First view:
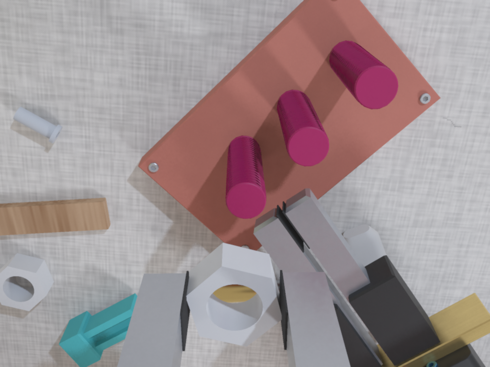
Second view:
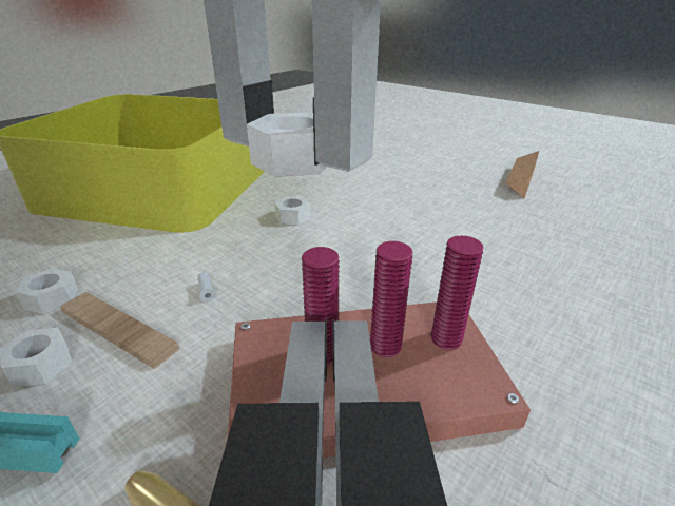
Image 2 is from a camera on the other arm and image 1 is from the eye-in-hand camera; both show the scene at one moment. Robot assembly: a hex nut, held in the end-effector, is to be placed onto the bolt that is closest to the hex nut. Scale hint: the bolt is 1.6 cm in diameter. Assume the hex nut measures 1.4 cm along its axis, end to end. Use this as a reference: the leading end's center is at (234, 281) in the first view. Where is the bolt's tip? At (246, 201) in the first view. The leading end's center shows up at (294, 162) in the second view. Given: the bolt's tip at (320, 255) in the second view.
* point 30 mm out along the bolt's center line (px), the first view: (247, 240)
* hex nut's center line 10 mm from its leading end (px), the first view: (234, 300)
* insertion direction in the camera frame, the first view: [-0.01, -0.40, 0.92]
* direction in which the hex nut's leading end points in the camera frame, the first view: [-0.01, -0.40, 0.92]
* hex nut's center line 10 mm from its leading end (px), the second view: (292, 133)
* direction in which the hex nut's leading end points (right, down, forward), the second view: [0.00, 0.84, 0.54]
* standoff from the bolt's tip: 41.7 mm
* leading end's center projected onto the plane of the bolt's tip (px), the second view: (299, 261)
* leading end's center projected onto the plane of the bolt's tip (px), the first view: (235, 220)
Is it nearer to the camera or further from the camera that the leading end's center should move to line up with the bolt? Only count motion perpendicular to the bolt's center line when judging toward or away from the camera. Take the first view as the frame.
nearer
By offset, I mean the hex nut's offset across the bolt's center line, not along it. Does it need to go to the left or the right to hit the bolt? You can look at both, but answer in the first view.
right
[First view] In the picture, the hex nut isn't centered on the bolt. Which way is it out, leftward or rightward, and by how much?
Leftward, 4.3 mm
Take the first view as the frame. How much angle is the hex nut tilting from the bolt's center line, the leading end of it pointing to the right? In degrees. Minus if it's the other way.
0
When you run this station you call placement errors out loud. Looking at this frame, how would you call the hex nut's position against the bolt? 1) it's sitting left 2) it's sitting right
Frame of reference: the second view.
1
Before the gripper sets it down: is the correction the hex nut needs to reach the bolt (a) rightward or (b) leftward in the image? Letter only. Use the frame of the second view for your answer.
a
